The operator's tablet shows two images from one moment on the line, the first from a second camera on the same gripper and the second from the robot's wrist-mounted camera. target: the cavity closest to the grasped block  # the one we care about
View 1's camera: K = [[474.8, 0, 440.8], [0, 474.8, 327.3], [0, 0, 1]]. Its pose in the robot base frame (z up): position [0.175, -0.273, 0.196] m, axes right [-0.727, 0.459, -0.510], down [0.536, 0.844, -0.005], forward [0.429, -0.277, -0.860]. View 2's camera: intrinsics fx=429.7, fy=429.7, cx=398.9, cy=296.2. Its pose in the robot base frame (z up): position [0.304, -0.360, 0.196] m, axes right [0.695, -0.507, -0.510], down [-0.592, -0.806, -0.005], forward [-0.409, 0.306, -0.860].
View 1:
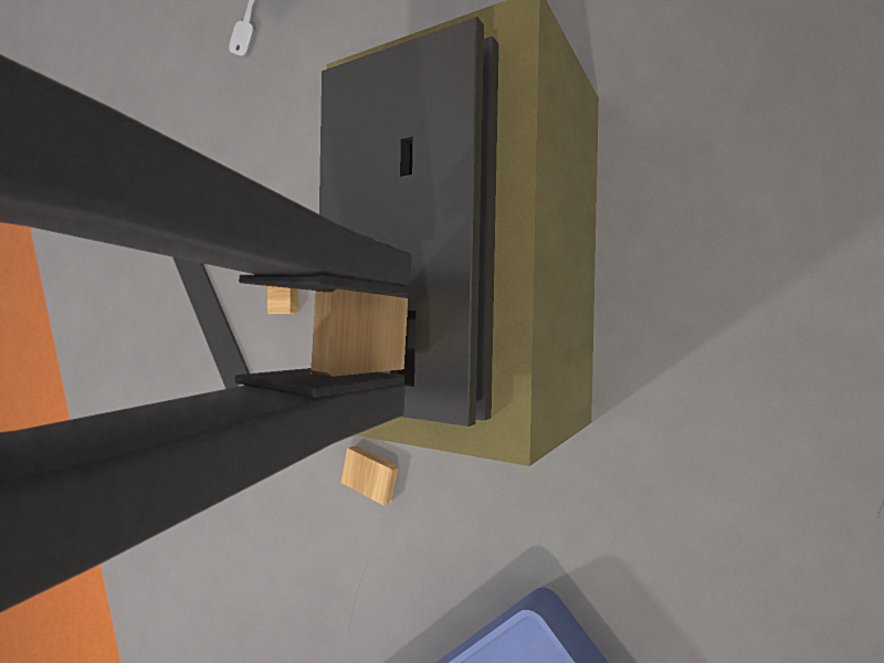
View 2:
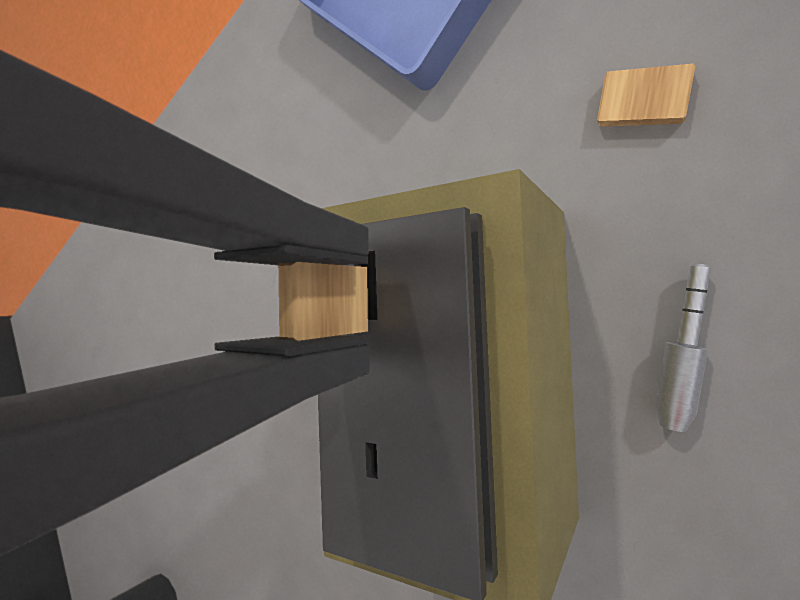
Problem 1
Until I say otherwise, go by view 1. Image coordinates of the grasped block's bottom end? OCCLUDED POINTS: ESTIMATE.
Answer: (397, 333)
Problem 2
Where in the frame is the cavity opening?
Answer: (402, 347)
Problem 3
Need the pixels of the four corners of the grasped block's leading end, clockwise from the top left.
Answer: (392, 301), (406, 301), (403, 365), (388, 364)
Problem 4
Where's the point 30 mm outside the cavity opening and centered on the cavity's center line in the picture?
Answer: (326, 351)
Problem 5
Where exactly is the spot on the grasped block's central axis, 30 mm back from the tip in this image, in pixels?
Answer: (322, 331)
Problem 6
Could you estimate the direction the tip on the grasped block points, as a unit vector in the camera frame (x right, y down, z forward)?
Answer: [0.48, 0.02, 0.88]
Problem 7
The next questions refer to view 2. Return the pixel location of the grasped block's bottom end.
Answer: (360, 299)
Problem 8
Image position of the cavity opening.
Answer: (365, 286)
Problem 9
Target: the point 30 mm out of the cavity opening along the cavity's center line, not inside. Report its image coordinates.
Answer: (296, 282)
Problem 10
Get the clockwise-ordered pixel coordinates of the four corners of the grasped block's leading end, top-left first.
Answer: (354, 270), (366, 270), (367, 328), (354, 327)
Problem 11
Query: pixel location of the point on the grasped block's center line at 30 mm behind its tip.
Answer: (286, 301)
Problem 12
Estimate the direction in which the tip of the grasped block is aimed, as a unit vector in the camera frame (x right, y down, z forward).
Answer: [0.54, -0.01, 0.84]
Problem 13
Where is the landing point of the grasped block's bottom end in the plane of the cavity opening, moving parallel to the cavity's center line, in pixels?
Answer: (365, 299)
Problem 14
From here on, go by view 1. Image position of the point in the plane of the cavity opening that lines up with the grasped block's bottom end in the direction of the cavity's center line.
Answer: (403, 333)
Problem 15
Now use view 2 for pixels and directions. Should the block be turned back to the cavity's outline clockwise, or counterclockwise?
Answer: counterclockwise
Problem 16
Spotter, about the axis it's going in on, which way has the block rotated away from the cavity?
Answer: Clockwise
